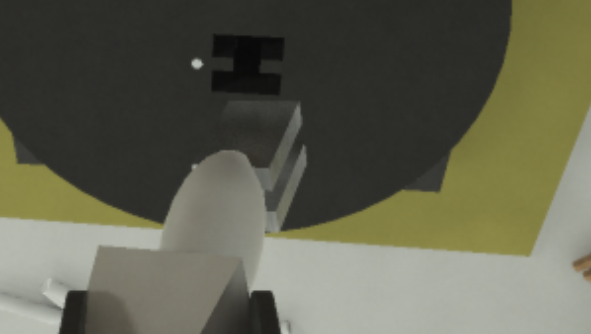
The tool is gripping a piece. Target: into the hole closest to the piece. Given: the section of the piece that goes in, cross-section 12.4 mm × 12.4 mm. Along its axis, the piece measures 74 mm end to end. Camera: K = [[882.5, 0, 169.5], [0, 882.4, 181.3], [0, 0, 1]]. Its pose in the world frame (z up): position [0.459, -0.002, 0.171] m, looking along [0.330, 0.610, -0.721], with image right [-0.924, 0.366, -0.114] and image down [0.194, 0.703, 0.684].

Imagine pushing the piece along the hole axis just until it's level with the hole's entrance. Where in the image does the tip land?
(272, 65)
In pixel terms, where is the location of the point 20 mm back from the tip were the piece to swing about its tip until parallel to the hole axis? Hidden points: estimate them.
(264, 211)
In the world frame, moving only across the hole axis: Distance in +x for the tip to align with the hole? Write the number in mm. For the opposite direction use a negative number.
4.7
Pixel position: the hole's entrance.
(246, 65)
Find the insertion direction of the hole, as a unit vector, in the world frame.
[0.00, 0.00, -1.00]
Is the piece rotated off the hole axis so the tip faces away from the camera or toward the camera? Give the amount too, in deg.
away, 5.6 degrees
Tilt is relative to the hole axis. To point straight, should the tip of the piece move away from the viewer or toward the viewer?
toward
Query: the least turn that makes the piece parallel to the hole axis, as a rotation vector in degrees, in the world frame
[-10, -10, 0]
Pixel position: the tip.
(269, 130)
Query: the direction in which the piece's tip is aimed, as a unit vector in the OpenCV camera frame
[0.34, -0.58, 0.74]
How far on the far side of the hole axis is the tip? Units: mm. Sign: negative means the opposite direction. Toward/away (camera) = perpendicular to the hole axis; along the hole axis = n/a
-0.4
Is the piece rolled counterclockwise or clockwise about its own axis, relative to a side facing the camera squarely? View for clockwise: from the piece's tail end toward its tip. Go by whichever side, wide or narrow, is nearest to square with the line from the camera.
counterclockwise
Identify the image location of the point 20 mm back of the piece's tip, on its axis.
(236, 197)
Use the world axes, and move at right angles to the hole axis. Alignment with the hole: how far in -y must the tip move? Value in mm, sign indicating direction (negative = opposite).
1.3
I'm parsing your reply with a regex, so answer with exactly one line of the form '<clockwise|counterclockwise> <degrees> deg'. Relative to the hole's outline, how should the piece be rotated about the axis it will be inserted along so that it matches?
clockwise 12.2 deg
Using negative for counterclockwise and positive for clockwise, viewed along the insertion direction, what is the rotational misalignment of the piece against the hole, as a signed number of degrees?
-12.2°
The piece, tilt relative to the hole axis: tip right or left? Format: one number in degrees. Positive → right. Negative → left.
13.3
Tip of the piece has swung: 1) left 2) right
2
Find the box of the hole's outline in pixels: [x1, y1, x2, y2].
[211, 34, 284, 95]
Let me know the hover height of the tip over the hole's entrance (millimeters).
19.3 mm
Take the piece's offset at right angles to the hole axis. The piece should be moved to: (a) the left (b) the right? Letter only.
a
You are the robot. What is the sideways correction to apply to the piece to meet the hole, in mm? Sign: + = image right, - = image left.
-4.8 mm
